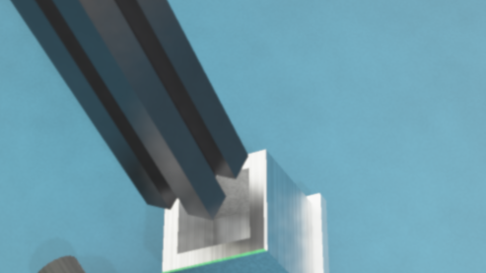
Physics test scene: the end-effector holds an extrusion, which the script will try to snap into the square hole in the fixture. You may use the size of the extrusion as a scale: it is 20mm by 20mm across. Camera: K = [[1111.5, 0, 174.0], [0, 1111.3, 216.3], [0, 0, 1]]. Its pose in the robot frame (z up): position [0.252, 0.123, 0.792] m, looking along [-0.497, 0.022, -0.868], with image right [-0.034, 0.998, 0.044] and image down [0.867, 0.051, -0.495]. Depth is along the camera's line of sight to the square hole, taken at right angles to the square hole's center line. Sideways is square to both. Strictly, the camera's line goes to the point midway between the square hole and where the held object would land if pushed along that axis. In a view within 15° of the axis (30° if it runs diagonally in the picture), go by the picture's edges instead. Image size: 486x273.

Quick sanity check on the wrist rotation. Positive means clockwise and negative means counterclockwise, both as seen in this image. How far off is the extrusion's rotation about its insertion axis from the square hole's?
25°
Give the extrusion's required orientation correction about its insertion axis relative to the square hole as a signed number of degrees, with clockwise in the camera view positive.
-25°
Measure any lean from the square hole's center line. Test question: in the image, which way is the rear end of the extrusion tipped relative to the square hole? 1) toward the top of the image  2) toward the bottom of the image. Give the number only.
1
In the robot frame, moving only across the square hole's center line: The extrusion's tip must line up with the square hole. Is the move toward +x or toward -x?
+x
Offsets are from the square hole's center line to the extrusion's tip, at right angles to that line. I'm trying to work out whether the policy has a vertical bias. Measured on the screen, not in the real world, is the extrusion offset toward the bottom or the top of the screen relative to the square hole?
Top
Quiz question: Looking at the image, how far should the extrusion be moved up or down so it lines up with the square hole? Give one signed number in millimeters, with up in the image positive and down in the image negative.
-2.7 mm
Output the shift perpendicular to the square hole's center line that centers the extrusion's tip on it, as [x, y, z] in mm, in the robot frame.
[2.5, -1.2, -0.7]
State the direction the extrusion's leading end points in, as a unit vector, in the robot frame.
[0.12, 0.41, -0.90]
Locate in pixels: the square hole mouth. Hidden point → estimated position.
x=213, y=210
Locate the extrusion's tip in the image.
x=197, y=180
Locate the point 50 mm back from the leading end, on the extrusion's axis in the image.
x=115, y=43
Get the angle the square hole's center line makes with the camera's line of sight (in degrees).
40°
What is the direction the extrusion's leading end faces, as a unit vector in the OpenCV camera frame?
[0.37, 0.57, 0.73]
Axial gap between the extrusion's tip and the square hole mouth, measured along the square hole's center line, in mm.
11.2 mm
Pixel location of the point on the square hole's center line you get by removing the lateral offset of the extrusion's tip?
x=192, y=190
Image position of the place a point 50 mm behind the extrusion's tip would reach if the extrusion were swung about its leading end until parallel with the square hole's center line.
x=88, y=70
